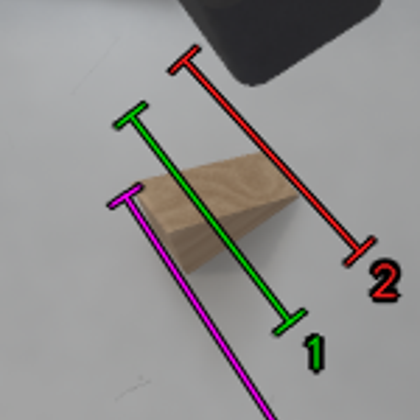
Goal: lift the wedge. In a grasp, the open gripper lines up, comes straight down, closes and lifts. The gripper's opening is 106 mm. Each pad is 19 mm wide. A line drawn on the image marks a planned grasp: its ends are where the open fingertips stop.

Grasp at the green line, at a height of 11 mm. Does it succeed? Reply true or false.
true
